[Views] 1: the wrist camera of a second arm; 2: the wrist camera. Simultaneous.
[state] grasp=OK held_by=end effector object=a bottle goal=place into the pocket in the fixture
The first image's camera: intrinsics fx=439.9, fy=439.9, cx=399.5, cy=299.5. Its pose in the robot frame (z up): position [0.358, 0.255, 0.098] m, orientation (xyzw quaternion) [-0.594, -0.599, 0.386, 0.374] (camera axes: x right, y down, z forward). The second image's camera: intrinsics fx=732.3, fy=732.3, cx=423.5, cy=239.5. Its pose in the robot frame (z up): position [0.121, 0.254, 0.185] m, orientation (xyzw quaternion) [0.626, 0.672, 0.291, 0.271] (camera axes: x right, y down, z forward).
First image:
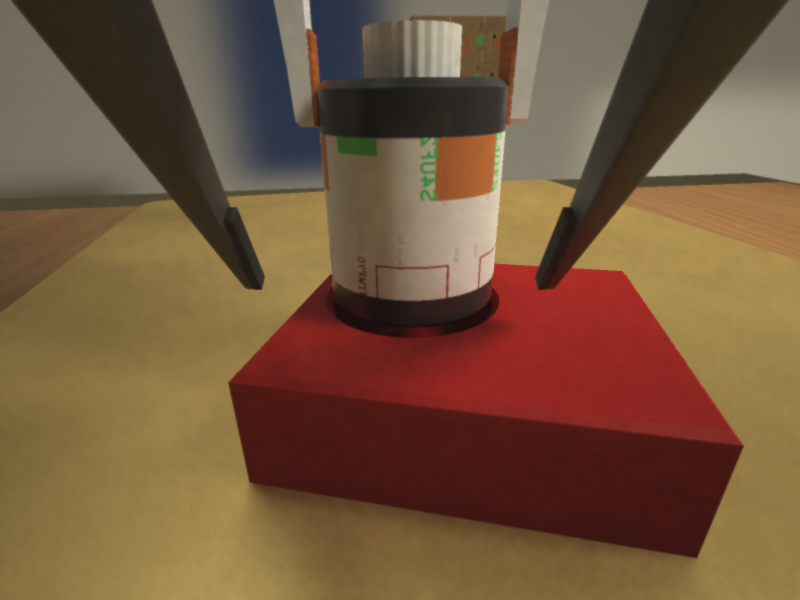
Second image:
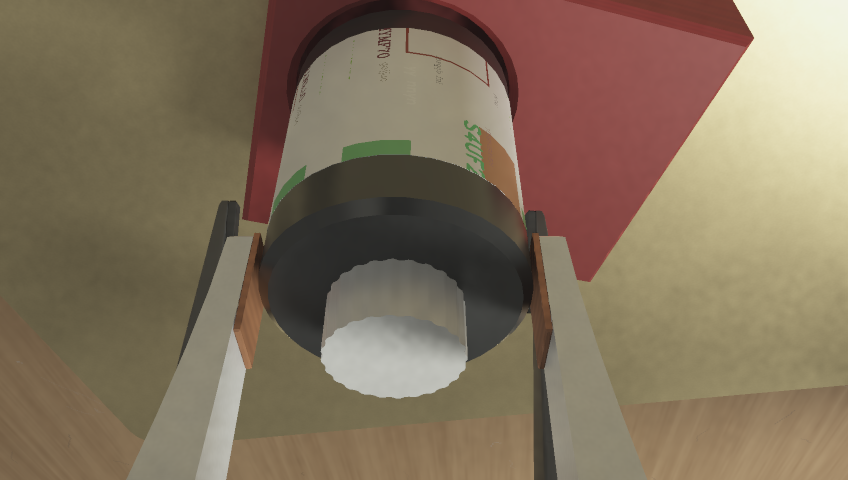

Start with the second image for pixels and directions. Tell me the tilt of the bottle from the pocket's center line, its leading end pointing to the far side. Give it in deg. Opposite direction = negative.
0
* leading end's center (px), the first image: (411, 293)
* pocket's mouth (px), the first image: (412, 295)
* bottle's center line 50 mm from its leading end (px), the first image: (412, 129)
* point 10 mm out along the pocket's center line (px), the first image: (412, 266)
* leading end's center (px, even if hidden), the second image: (402, 101)
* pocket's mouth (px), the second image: (402, 101)
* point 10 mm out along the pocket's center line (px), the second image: (402, 127)
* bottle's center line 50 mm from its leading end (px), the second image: (397, 254)
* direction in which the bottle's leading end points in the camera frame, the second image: [0.00, -0.73, 0.68]
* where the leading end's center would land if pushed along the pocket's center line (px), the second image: (402, 100)
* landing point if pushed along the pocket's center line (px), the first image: (411, 294)
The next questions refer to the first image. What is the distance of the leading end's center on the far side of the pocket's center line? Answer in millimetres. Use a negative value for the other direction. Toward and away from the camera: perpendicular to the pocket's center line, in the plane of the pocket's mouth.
0
